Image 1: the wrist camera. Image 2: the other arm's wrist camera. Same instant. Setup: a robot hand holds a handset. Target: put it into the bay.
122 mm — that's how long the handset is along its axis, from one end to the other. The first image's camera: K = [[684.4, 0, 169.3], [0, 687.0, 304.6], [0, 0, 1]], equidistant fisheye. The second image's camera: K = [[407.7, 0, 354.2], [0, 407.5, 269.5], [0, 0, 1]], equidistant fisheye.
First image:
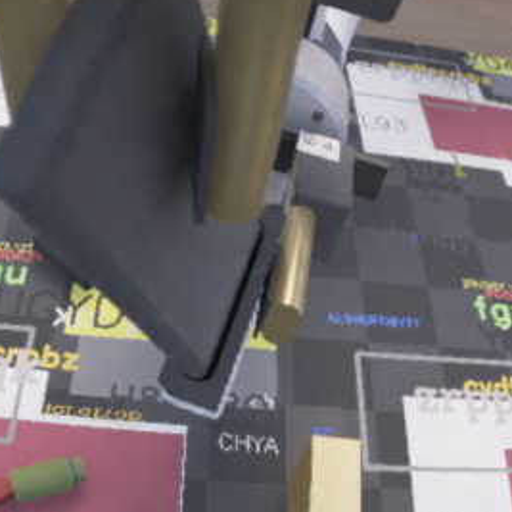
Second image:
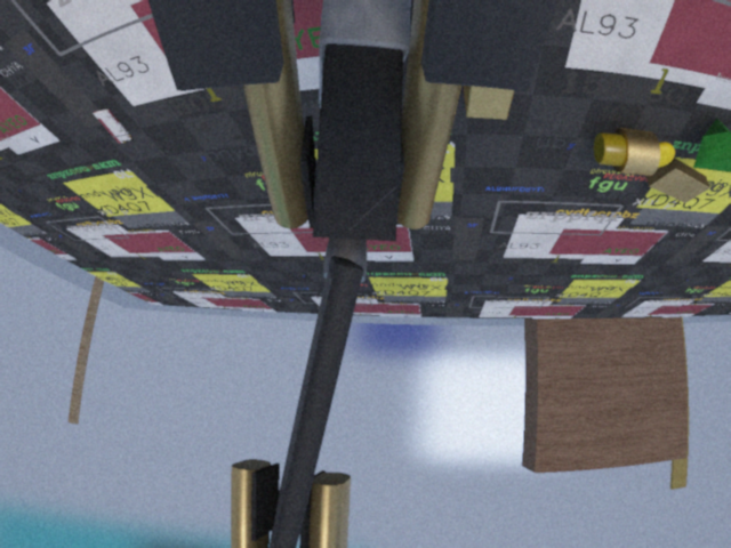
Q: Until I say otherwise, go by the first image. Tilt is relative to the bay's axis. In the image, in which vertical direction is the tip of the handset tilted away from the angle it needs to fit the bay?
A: Down
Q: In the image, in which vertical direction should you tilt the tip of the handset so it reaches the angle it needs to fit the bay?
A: Up
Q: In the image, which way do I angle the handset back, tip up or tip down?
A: Tip up
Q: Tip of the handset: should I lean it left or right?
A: Left.
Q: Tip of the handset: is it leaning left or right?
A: Right.
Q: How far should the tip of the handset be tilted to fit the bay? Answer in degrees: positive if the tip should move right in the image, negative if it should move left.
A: -9°
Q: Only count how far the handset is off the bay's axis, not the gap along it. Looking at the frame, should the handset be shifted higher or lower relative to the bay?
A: Higher
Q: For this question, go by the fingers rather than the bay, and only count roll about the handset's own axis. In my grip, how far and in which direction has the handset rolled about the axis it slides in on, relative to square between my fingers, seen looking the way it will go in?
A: 22° clockwise
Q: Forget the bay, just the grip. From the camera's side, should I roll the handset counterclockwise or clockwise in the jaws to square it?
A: counterclockwise
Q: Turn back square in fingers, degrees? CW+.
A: -22°
